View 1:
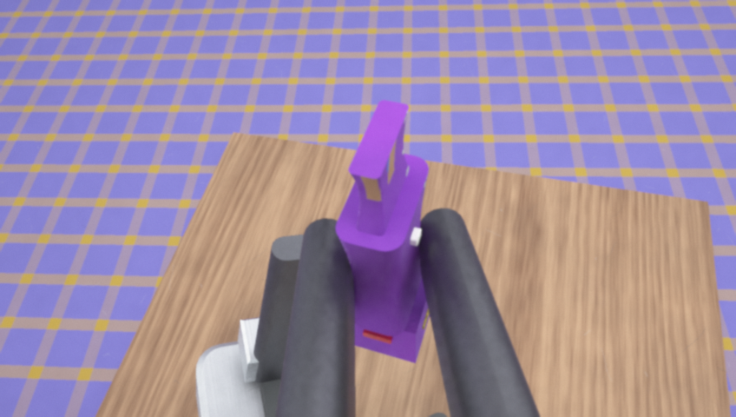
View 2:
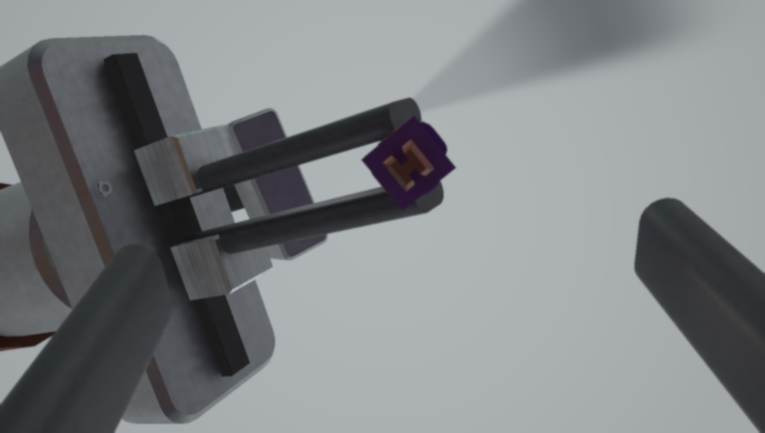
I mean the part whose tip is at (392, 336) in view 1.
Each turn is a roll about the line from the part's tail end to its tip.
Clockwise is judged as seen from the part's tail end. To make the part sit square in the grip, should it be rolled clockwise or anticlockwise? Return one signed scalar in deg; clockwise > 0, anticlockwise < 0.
-22
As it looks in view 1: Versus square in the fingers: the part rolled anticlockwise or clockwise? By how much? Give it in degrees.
Clockwise, 22°
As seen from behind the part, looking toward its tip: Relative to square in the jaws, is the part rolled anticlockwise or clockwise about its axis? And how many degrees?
Clockwise, 22°
